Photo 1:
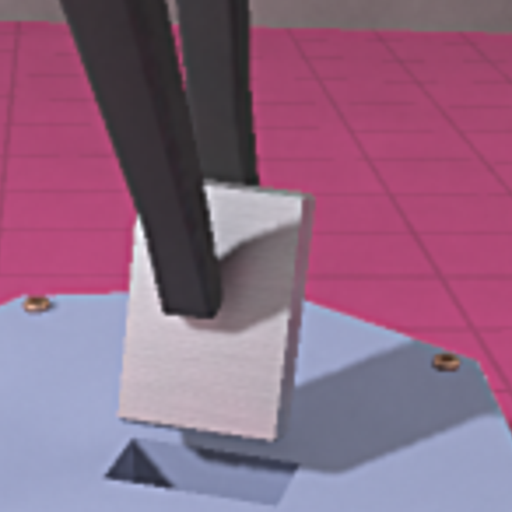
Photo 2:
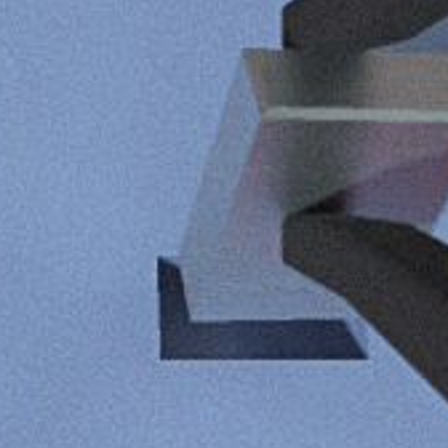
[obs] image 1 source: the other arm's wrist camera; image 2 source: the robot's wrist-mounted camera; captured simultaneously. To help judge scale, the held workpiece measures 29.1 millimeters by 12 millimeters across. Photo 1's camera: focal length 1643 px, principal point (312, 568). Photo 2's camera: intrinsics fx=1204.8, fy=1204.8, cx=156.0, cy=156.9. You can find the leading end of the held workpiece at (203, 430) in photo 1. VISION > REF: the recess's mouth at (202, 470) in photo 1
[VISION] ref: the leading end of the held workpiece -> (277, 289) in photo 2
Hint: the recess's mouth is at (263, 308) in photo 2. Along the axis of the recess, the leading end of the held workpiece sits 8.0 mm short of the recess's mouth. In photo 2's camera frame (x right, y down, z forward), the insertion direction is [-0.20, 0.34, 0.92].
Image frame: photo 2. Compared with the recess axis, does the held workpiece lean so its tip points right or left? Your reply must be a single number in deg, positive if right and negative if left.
0.6
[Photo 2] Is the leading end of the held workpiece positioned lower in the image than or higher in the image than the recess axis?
Higher
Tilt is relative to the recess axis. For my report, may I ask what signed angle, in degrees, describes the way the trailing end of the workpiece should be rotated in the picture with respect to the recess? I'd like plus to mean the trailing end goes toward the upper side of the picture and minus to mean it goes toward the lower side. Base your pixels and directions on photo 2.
-21.7°
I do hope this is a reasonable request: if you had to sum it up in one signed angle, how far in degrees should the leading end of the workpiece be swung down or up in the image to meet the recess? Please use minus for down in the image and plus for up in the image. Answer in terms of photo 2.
+21.7°
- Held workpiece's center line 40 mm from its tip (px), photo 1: (227, 207)
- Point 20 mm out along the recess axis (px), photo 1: (201, 373)
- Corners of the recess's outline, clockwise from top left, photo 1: (132, 437), (300, 463), (277, 506), (102, 478)
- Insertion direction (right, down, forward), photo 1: [-0.03, 0.83, 0.56]
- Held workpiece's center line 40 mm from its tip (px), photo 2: (356, 103)
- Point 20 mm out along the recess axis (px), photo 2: (303, 276)
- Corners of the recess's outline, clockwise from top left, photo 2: (156, 255), (359, 259), (369, 359), (160, 359)
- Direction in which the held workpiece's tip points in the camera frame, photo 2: [-0.17, 0.66, 0.73]
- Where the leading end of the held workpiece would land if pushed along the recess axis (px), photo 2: (262, 301)
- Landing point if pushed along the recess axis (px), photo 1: (203, 468)
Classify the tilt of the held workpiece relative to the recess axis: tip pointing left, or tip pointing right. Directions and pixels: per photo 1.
Left
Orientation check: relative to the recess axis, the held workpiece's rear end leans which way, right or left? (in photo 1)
Right
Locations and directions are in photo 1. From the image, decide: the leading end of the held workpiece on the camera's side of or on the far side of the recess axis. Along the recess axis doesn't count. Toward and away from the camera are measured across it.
Far side
